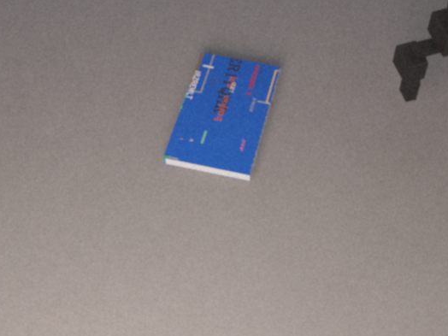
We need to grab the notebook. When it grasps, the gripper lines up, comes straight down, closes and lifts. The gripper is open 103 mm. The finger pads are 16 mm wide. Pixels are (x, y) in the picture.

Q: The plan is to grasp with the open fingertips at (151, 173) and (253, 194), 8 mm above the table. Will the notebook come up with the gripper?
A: No.
